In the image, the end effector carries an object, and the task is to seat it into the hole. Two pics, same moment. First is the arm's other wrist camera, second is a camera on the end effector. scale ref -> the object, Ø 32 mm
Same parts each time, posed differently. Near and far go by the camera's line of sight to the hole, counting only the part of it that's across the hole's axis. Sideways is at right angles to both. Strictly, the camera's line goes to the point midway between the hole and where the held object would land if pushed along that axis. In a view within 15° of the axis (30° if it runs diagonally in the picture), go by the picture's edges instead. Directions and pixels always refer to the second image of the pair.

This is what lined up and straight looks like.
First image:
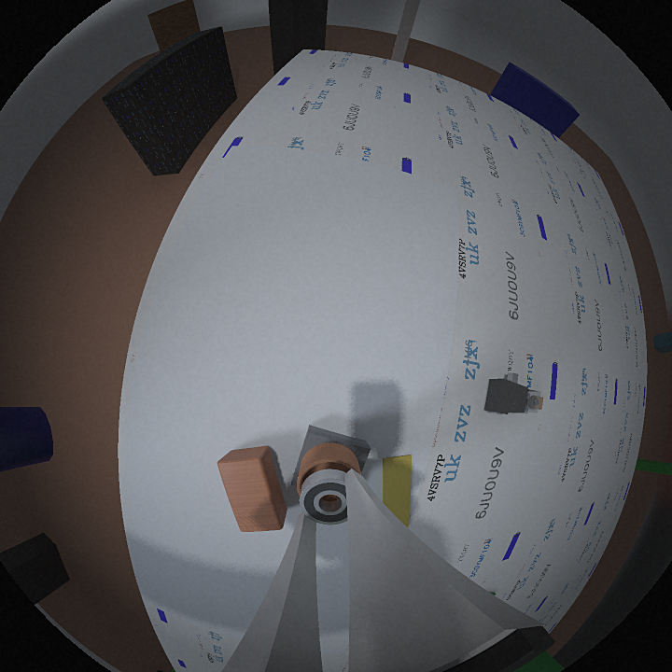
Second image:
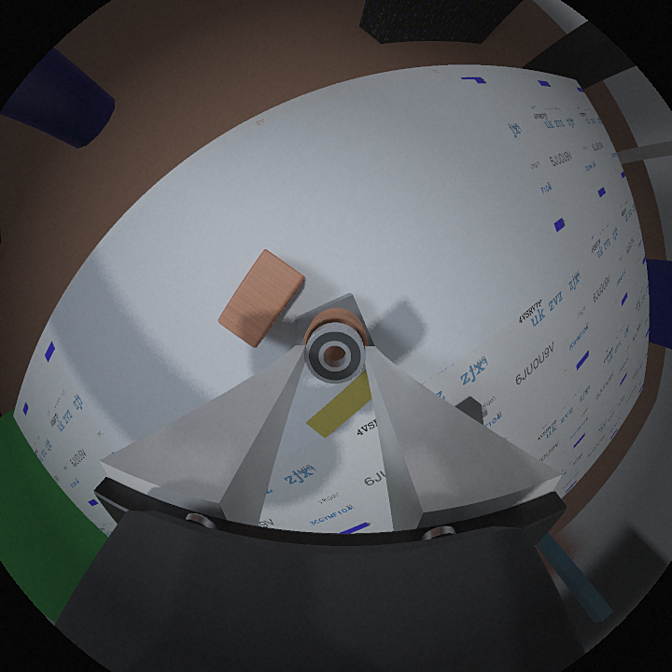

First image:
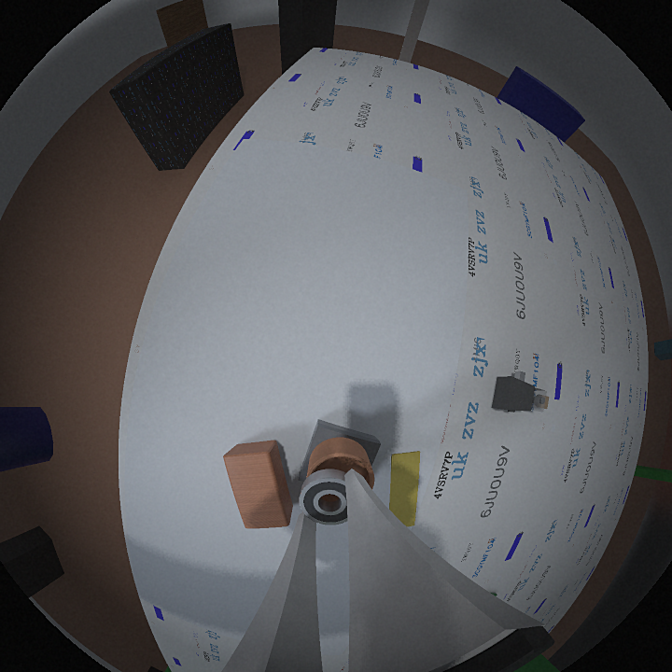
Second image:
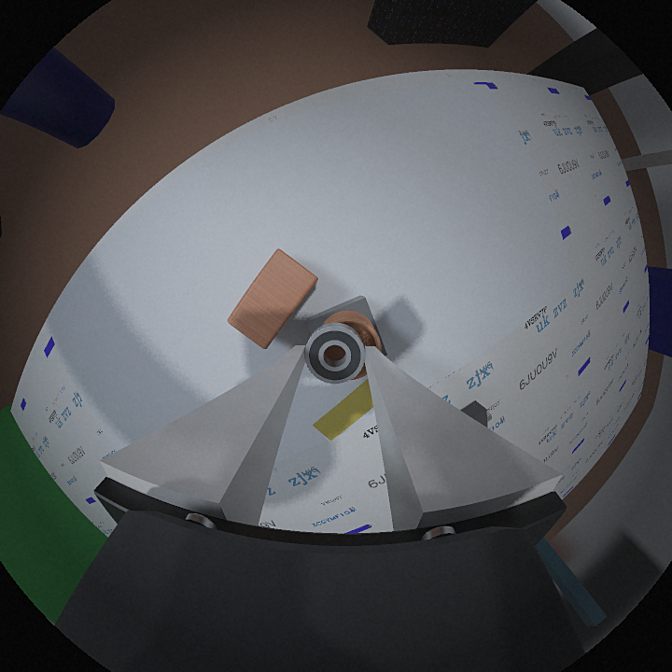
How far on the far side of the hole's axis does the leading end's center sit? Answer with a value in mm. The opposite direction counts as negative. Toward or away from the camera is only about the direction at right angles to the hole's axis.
-1.3
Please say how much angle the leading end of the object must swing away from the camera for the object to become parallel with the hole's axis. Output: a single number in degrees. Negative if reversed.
-3

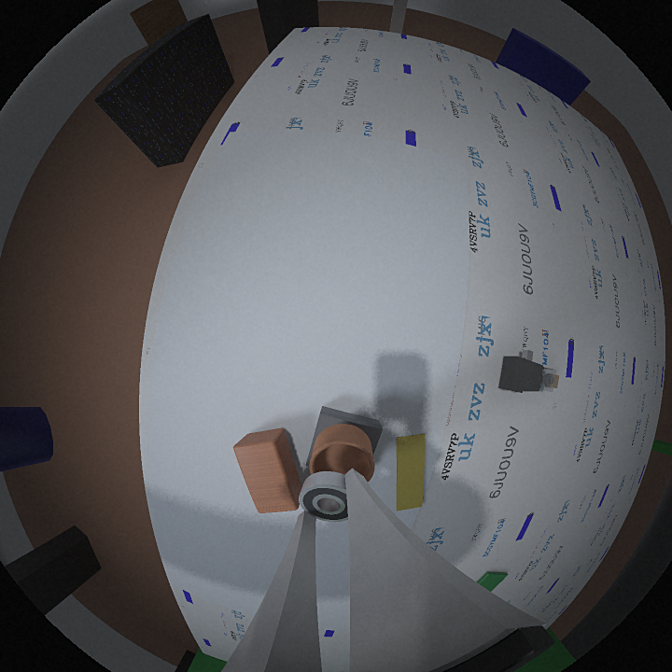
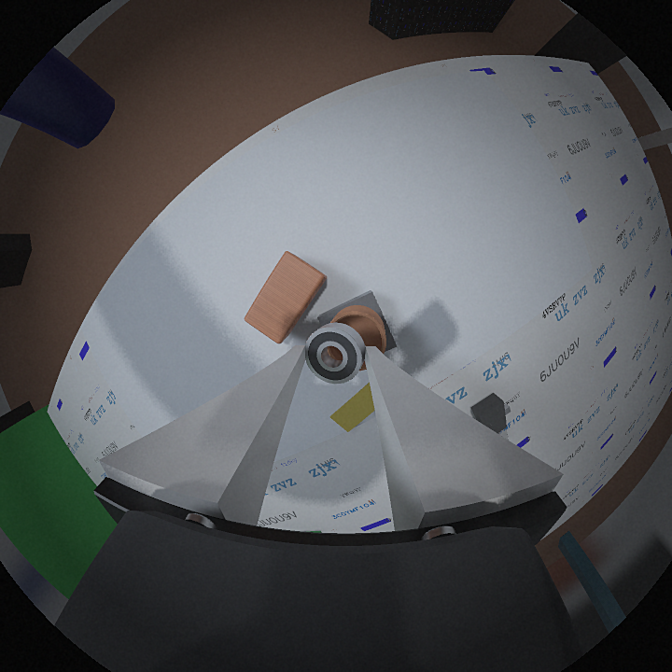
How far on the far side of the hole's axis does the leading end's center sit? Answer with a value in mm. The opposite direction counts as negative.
3.1
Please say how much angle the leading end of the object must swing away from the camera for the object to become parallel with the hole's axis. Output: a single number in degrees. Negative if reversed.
4

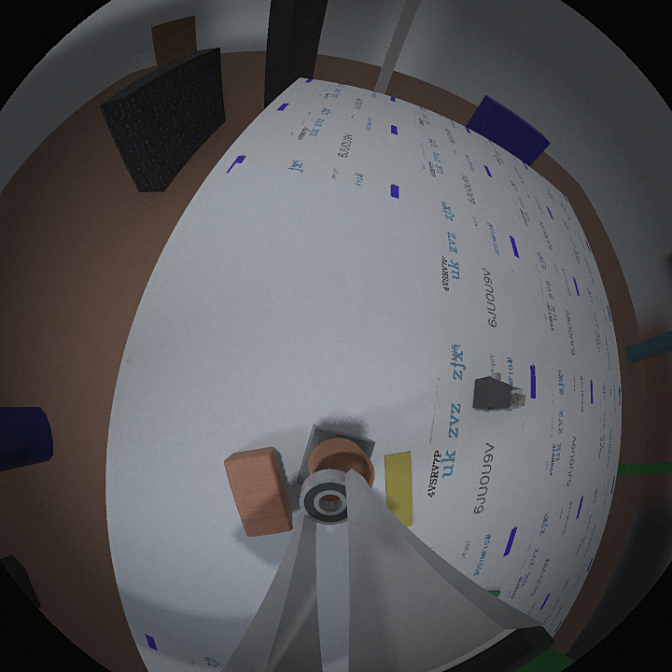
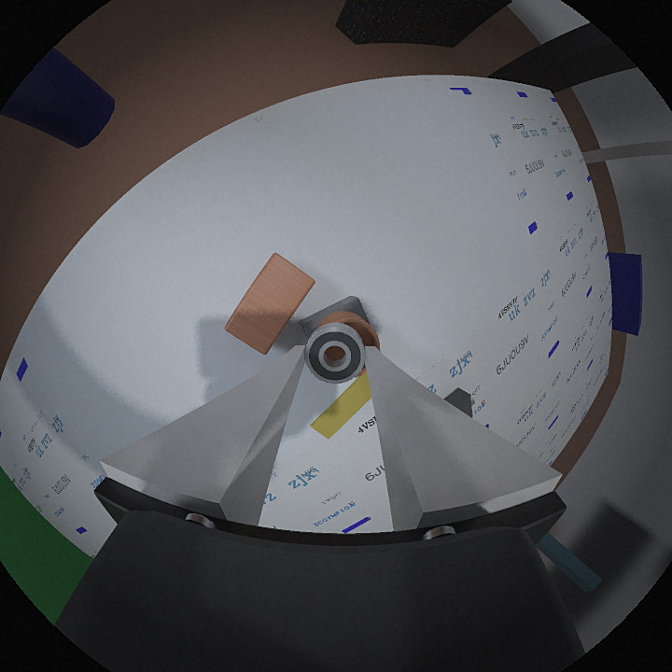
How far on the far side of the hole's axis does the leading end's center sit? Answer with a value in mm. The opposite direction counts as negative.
-6.8
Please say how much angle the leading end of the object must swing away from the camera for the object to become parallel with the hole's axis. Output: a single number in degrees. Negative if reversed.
-4
